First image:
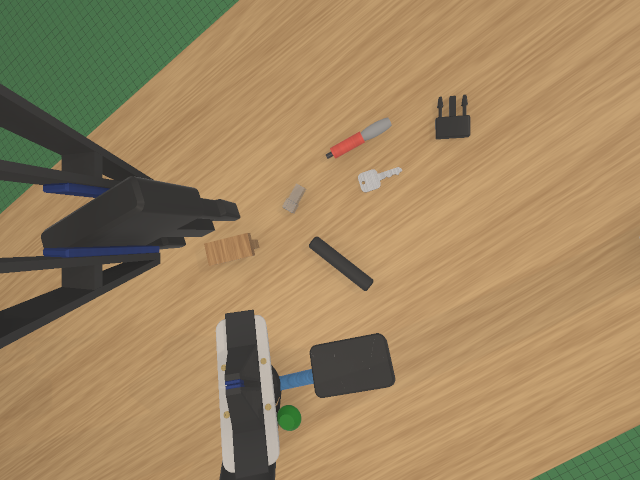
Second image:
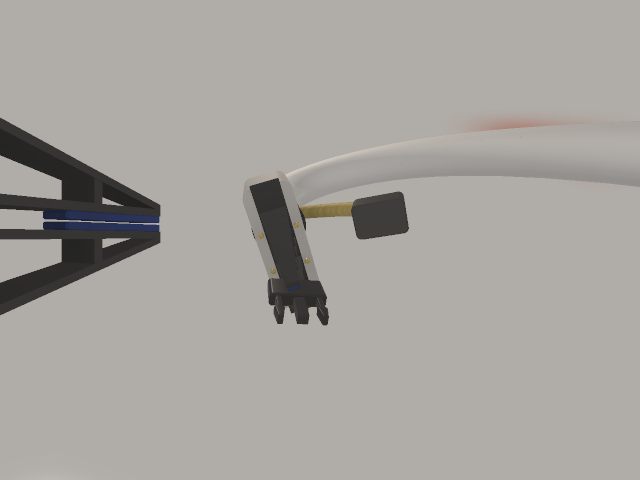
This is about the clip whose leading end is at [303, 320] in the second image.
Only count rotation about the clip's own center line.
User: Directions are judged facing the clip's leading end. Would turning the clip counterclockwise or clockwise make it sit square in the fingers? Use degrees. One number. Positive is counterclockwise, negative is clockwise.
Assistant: +22.7
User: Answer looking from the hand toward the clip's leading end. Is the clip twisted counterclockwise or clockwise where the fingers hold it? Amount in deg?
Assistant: 22.7 degrees counterclockwise
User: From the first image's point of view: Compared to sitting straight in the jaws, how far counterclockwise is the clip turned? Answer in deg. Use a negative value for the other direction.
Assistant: +22.7
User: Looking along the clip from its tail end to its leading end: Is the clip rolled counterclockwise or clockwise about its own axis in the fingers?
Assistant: Counterclockwise
